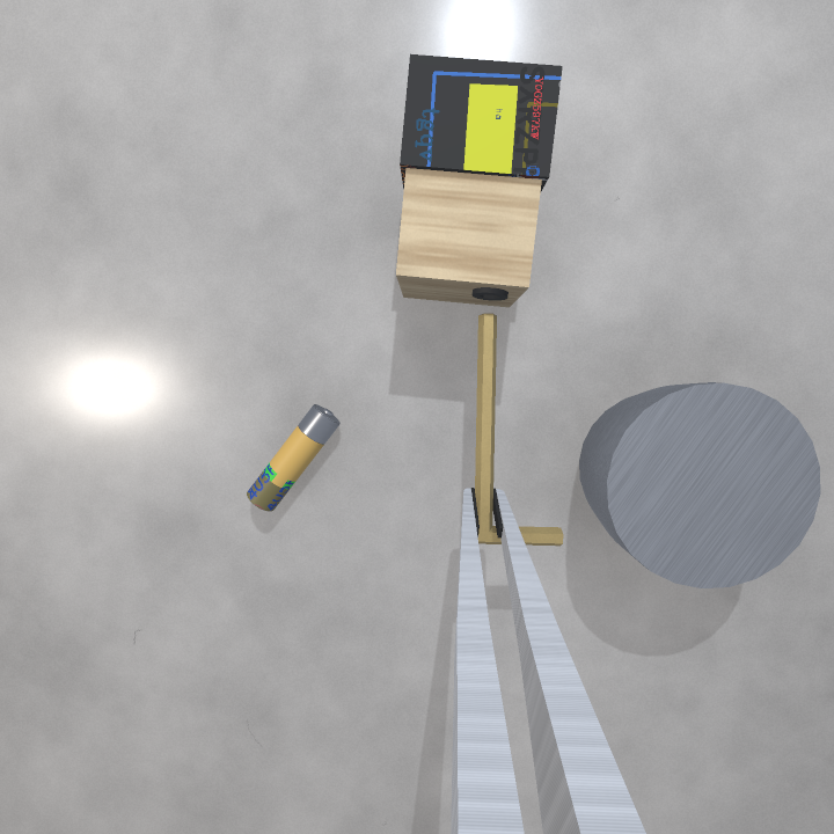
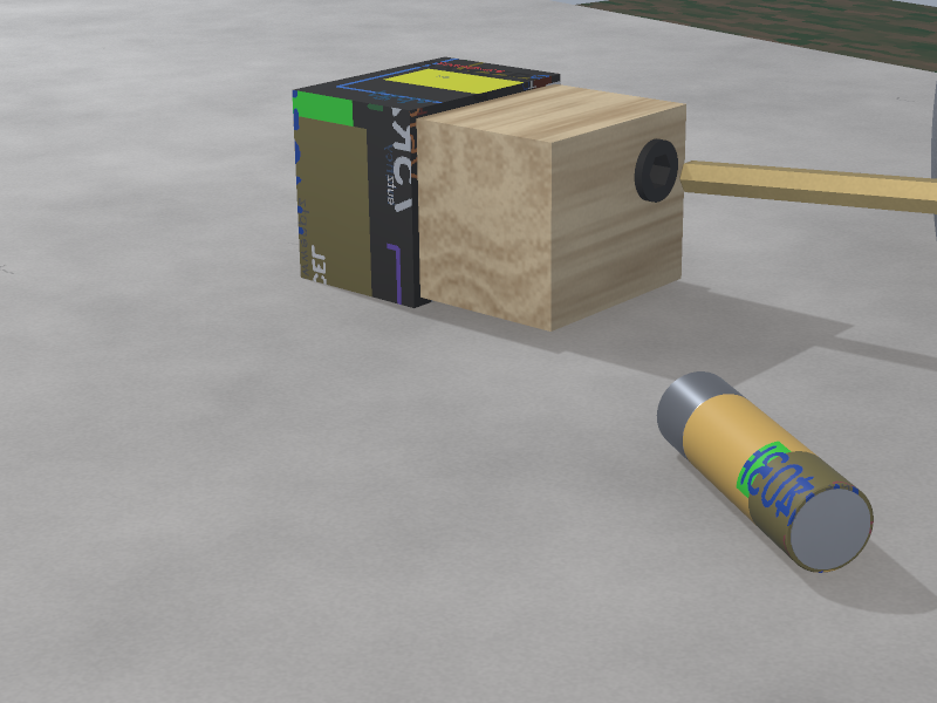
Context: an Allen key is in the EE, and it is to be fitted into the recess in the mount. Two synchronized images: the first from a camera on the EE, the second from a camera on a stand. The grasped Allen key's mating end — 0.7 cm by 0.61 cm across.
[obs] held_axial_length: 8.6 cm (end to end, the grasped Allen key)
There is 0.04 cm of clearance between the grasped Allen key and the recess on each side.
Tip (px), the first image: (487, 314)
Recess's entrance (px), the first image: (489, 296)
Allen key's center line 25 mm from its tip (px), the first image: (486, 381)
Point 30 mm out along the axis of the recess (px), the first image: (480, 376)
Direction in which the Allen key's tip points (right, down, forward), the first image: [0.02, -1.00, -0.01]
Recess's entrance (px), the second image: (660, 171)
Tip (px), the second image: (686, 176)
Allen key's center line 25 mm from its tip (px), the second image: (795, 185)
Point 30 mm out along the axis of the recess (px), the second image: (782, 193)
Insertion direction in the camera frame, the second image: [-0.75, -0.21, 0.62]
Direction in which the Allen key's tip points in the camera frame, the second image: [-0.80, -0.13, 0.58]
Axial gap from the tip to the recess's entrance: 6.8 mm
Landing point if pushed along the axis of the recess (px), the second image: (660, 171)
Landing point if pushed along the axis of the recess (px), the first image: (489, 296)
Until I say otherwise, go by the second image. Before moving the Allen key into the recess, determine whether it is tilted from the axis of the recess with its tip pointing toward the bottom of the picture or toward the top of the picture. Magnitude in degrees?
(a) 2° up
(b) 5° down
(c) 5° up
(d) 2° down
b
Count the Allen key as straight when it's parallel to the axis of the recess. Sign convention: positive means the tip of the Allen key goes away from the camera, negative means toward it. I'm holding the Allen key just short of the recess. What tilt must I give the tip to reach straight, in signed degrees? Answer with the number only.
4
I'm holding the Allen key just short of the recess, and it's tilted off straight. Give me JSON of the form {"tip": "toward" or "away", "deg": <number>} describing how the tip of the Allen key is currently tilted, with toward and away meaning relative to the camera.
{"tip": "toward", "deg": 4}
